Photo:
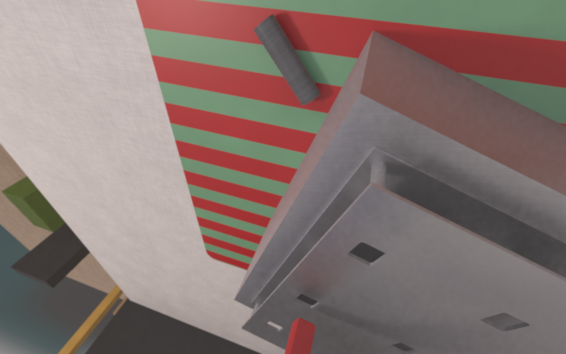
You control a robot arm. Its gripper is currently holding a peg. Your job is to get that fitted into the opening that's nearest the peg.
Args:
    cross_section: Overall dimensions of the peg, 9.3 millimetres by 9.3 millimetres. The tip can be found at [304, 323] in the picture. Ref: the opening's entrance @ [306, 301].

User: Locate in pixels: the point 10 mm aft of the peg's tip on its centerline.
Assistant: [299, 345]

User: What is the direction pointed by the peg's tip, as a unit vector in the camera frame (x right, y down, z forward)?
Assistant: [0.30, -0.62, 0.72]

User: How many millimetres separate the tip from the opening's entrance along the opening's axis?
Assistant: 10 mm

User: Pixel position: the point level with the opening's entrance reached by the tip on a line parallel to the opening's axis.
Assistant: [308, 304]

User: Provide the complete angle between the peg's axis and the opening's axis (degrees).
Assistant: 0
